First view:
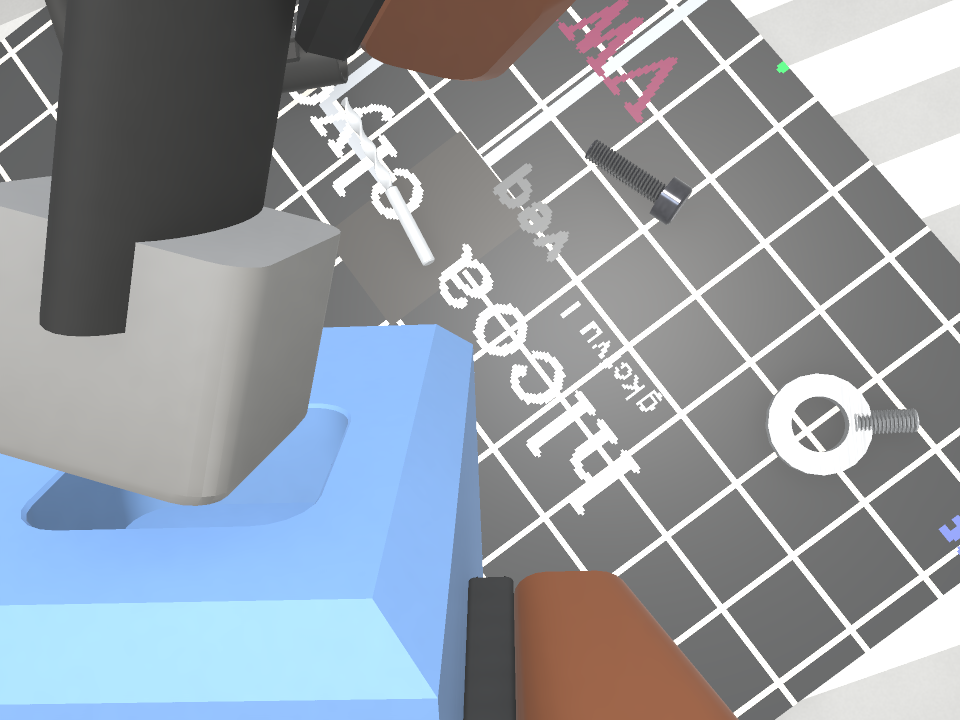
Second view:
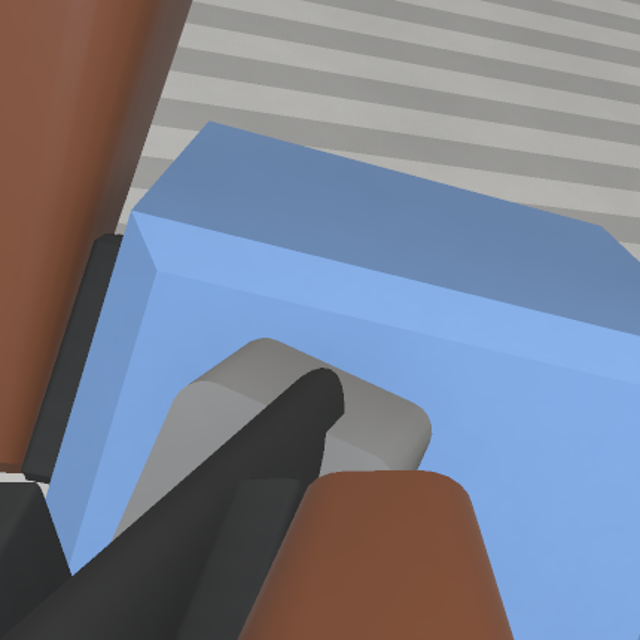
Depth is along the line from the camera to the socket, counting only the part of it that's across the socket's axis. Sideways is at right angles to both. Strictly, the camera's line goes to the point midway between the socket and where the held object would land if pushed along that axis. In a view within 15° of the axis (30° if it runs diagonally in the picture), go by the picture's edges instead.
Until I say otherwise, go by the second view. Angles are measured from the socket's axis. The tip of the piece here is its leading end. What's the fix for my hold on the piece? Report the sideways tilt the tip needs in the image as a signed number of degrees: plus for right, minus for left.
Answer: -15°
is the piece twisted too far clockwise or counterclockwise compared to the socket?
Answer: clockwise
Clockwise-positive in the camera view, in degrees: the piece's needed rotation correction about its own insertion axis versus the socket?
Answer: -7°
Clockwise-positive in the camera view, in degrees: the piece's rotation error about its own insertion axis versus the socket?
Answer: 7°
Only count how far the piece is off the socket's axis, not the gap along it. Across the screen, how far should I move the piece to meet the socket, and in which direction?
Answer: 1.2 mm to the left
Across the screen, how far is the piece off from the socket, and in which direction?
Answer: 1.2 mm to the right
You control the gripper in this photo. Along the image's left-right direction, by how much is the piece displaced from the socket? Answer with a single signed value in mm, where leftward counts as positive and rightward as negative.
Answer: -1.2 mm
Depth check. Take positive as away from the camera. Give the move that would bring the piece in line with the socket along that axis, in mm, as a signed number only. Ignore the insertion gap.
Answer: +4.0
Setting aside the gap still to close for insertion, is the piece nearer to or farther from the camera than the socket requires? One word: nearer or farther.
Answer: nearer
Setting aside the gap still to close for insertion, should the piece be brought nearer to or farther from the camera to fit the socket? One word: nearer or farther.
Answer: farther
